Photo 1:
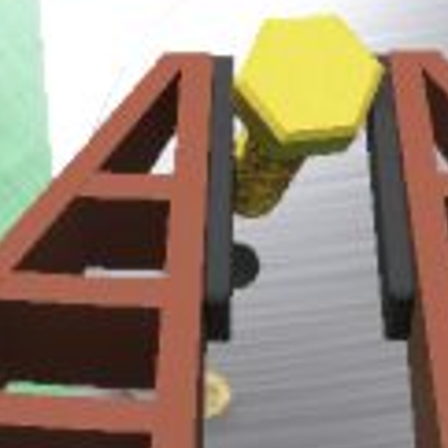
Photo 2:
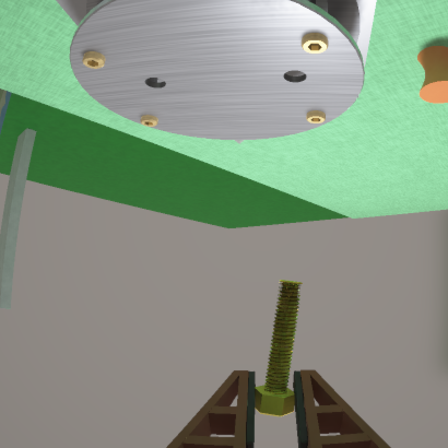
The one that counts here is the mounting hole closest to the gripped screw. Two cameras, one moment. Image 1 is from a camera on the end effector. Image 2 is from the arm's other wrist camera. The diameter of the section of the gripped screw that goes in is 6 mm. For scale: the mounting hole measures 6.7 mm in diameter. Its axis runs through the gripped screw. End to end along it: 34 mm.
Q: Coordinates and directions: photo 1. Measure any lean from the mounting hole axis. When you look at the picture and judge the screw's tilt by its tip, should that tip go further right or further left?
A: The tip should go further right.
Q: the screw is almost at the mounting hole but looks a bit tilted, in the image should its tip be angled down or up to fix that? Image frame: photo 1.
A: its tip should be angled up.
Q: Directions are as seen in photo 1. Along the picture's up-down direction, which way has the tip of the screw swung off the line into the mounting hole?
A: Downward
